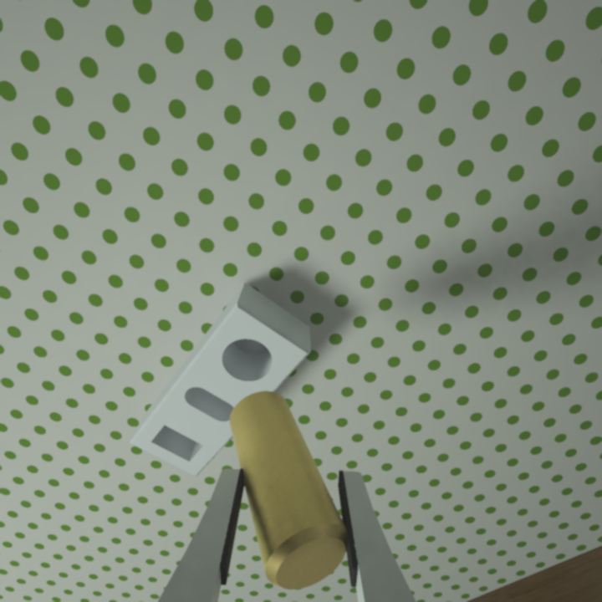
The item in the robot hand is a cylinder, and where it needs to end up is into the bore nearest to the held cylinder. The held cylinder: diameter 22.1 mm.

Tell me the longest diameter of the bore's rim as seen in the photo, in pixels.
51 px
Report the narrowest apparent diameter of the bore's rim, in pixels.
42 px
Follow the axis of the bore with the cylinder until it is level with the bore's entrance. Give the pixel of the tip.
(266, 360)
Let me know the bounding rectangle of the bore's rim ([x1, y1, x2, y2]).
[222, 338, 272, 381]
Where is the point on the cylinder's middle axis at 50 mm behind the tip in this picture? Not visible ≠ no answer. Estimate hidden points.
(303, 541)
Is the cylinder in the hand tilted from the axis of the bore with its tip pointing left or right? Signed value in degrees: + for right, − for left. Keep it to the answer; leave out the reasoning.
-19
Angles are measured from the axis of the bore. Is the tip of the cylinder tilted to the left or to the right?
The tip is tilted to the left.
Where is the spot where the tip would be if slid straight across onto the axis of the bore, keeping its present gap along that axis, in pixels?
(234, 412)
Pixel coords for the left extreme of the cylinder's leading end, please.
(234, 413)
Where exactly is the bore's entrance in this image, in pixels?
(247, 360)
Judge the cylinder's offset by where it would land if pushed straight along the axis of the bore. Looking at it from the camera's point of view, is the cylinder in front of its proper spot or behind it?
front
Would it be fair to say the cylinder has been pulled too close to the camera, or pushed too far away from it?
pulled
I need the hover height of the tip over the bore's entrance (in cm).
3.5 cm
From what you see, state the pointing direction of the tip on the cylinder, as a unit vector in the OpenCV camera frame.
[-0.33, -0.40, 0.85]
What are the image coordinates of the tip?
(258, 412)
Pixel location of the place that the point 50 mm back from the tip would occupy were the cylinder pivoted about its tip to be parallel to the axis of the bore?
(236, 551)
